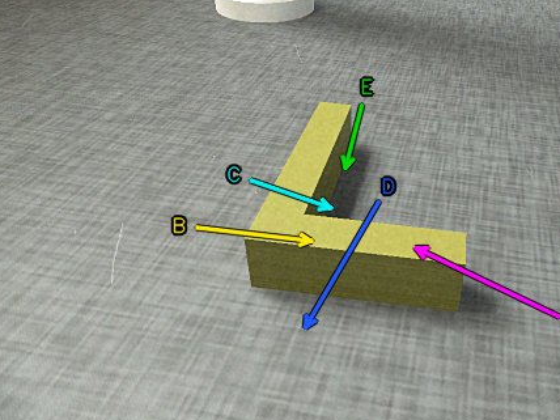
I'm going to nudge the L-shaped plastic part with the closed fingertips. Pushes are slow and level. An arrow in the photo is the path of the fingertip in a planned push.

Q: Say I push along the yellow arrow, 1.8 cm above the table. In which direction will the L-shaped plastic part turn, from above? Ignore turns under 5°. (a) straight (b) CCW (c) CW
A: b
